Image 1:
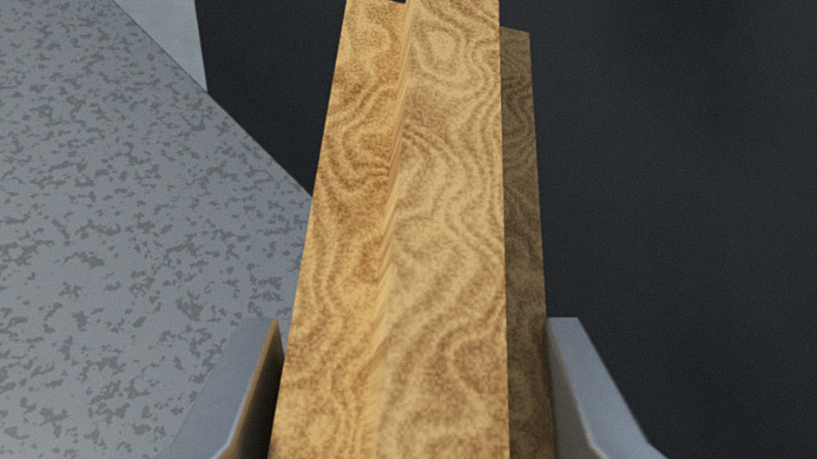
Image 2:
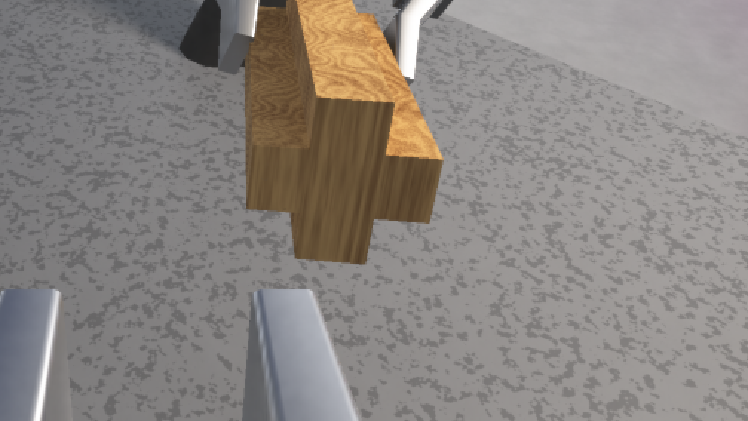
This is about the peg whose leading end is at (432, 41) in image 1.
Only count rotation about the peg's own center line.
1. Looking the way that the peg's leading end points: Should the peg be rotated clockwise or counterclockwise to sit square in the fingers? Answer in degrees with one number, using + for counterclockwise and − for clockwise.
12
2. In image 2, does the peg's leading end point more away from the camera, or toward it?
toward
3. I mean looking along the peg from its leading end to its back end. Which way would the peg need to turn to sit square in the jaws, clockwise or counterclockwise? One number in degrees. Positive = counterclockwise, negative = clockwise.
-12
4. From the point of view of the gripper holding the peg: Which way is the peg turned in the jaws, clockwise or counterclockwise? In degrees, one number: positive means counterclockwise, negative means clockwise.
-12
